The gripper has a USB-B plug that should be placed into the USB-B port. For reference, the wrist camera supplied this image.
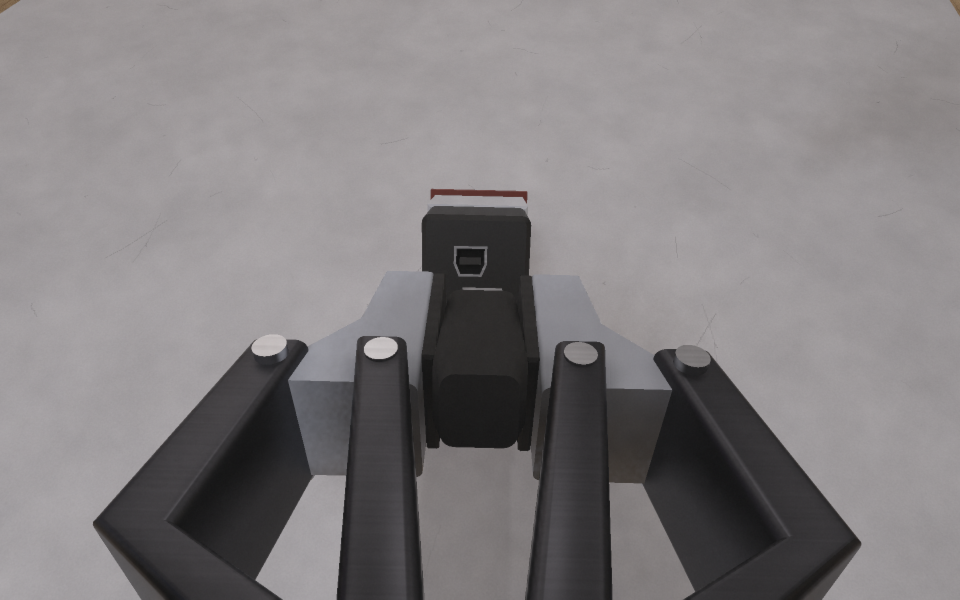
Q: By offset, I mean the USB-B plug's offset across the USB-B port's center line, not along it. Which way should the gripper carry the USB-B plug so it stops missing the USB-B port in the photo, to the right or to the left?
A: It should carry it to the left.

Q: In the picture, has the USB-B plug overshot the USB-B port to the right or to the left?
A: It has overshot to the right.

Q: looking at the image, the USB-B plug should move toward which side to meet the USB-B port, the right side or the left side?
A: the left side

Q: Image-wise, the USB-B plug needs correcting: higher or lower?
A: Lower

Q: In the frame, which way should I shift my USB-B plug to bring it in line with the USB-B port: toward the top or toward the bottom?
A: bottom
